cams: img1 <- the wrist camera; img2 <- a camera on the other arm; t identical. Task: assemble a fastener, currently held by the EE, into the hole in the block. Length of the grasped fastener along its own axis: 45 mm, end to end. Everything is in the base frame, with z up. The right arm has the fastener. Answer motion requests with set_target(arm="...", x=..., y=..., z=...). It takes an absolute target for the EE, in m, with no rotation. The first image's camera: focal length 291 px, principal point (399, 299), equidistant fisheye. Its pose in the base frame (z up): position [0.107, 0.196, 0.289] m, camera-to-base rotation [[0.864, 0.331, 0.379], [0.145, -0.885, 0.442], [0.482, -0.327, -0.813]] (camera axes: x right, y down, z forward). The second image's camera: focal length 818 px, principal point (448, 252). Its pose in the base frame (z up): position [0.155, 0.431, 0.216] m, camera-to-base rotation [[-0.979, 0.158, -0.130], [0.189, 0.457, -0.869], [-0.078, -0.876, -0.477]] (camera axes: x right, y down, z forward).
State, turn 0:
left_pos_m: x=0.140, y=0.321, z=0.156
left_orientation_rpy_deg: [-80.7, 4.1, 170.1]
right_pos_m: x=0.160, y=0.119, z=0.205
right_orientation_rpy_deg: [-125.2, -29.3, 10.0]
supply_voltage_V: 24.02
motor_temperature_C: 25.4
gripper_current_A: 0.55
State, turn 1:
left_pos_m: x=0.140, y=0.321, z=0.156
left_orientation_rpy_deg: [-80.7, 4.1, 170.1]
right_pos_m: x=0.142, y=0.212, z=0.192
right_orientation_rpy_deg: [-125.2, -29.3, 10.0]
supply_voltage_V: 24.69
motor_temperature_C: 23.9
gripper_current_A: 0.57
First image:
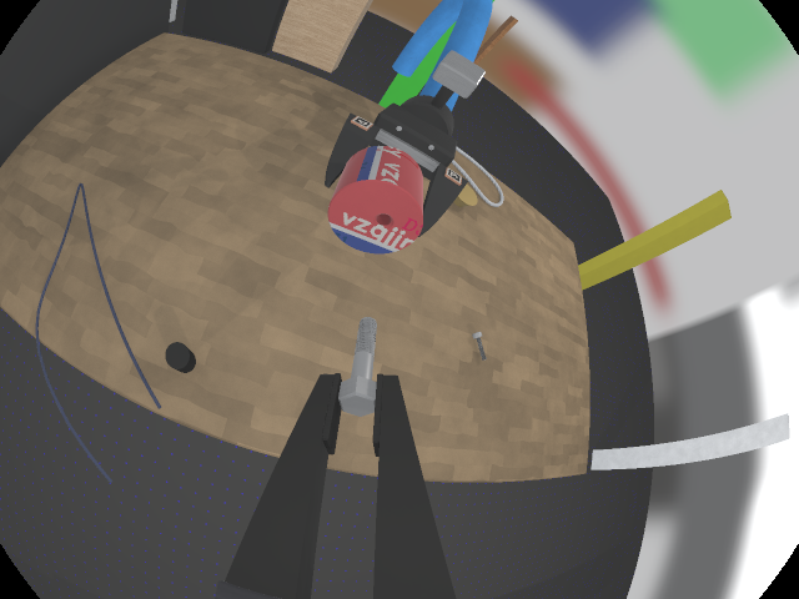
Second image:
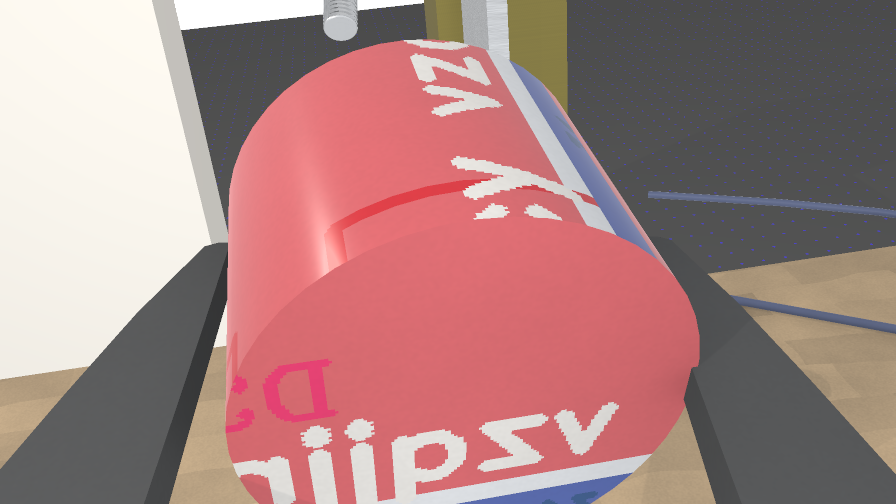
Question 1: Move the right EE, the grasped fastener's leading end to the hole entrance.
set_target(arm="right", x=0.142, y=0.281, z=0.180)

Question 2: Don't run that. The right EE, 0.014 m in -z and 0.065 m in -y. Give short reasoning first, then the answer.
Now at x=0.142, y=0.212, z=0.192
Move by x=0.000, y=-0.065, z=-0.014
x: 0.142 + 0.000 = 0.142
y: 0.212 - 0.065 = 0.147
z: 0.192 - 0.014 = 0.178
=> set_target(arm="right", x=0.142, y=0.147, z=0.178)
